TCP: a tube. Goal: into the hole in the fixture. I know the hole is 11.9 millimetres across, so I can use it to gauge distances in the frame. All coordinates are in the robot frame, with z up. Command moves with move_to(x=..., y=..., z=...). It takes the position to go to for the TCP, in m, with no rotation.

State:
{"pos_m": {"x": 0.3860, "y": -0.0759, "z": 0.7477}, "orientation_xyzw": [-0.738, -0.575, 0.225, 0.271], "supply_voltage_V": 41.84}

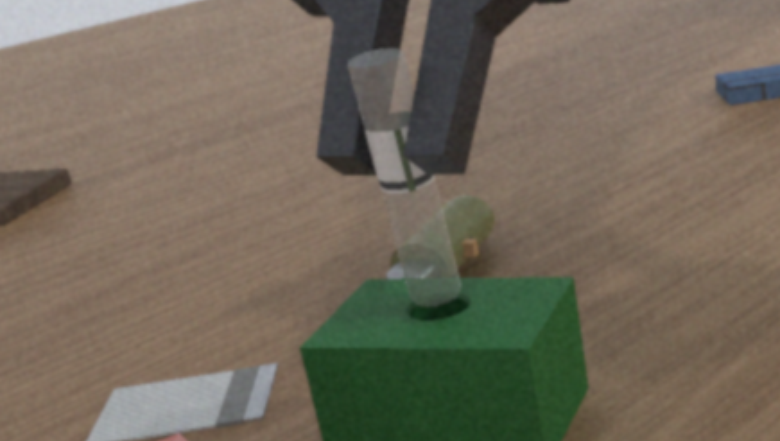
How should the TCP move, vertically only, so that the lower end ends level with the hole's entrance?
move_to(x=0.3860, y=-0.0759, z=0.7451)
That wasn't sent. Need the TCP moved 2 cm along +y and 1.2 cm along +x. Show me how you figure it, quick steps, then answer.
Now at {"x": 0.3860, "y": -0.0759, "z": 0.7477}
Move by {"x": 0.0120, "y": 0.0200, "z": 0.0000}
x: 0.3860 + 0.0120 = 0.3980
y: -0.0759 + 0.0200 = -0.0559
z: 0.7477 + 0.0000 = 0.7477
So: move_to(x=0.3980, y=-0.0559, z=0.7477)
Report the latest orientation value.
[-0.738, -0.575, 0.225, 0.271]
